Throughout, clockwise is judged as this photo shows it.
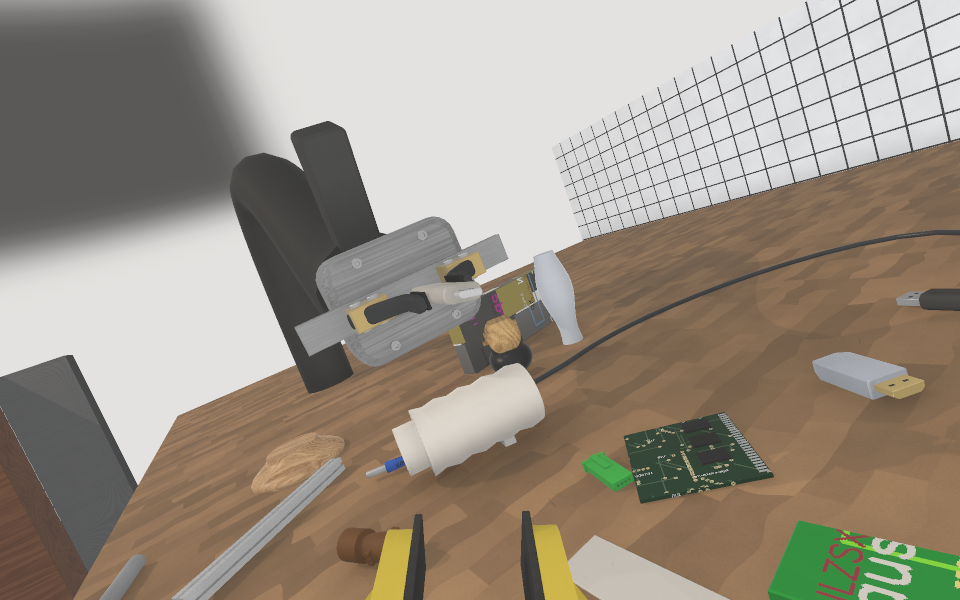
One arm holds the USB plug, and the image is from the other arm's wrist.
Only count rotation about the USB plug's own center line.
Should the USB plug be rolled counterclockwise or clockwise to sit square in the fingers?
counterclockwise
